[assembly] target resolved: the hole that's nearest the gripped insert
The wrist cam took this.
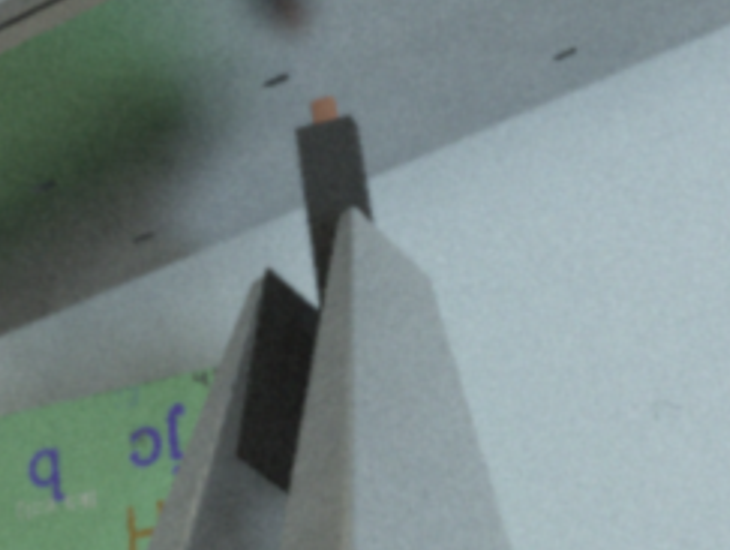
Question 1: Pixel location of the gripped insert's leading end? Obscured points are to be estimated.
(322,100)
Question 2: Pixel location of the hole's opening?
(276,80)
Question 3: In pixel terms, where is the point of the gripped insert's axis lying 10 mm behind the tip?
(330,154)
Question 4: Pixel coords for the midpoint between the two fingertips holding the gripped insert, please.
(340,274)
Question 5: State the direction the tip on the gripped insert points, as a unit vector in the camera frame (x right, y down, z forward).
[-0.14, -0.91, 0.40]
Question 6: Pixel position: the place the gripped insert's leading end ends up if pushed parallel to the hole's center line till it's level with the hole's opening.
(311,65)
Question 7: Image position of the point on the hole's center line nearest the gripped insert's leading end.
(287,115)
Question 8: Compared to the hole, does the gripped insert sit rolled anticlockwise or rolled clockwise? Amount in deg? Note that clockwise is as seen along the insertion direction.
Can't tell exactly from this view: somewhere between 41.0° clockwise and 12.0° anticlockwise. A closer look or another angle would help.
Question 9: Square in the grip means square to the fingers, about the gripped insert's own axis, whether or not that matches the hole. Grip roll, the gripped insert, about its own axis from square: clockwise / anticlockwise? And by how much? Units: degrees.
Hard to tell from this view: probably between 54.0° clockwise and 0.0°. I'd look again from closer, or from another side.
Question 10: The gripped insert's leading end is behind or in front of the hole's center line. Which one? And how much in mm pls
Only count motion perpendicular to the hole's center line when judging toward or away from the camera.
1.4 mm in front
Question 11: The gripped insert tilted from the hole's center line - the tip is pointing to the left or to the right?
right
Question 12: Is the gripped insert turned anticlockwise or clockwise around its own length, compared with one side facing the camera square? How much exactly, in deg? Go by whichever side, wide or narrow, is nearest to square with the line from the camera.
Can't tell exactly from this view: probably between 23.0° clockwise and 31.0° anticlockwise. I'd look again from closer, or from another side.
